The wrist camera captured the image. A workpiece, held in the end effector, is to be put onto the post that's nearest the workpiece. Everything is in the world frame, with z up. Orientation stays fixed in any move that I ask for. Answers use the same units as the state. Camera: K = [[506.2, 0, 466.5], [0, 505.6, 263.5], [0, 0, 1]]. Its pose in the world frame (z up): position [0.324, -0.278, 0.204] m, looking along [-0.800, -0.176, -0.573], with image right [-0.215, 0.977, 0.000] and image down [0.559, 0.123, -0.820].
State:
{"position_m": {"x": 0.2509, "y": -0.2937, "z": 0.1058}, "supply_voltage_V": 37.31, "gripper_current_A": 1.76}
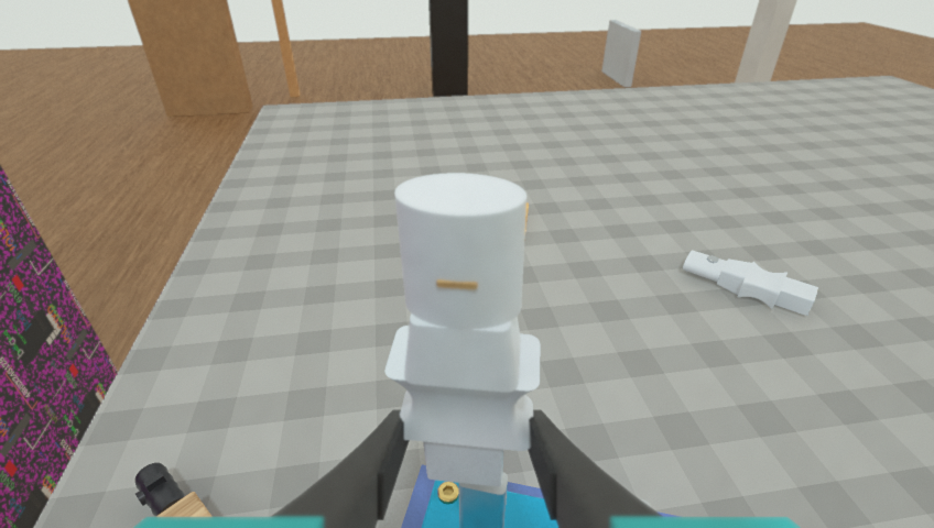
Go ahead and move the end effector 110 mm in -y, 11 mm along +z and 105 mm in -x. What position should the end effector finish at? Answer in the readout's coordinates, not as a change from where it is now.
{"x": 0.1459, "y": -0.4037, "z": 0.1168}

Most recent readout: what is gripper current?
1.76 A
